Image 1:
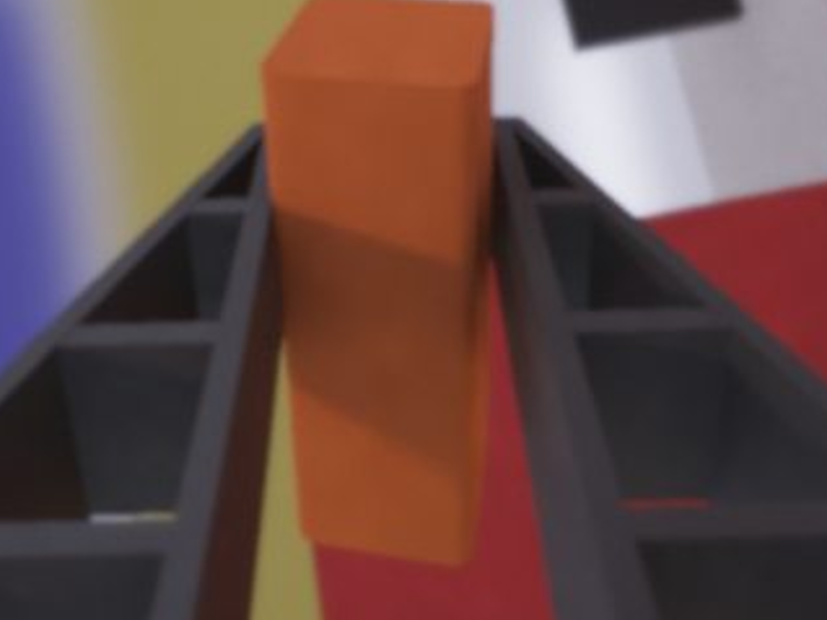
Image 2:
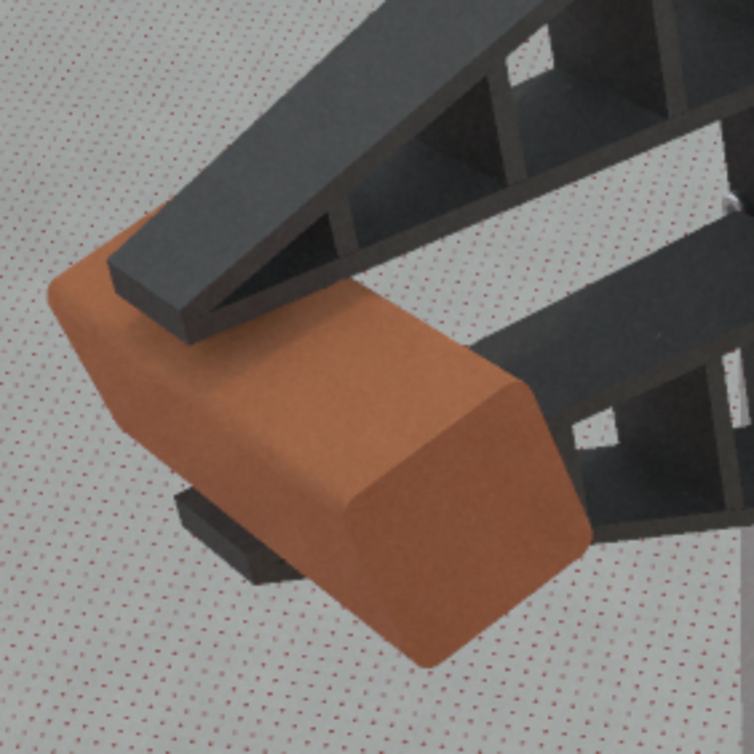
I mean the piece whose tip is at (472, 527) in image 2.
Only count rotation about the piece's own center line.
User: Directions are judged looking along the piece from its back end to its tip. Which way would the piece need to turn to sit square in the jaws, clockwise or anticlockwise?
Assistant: anticlockwise

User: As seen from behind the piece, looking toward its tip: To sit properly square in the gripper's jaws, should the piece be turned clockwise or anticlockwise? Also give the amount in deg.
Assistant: anticlockwise, 12°

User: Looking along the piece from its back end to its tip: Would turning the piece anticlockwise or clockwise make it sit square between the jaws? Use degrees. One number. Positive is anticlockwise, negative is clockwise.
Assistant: 12
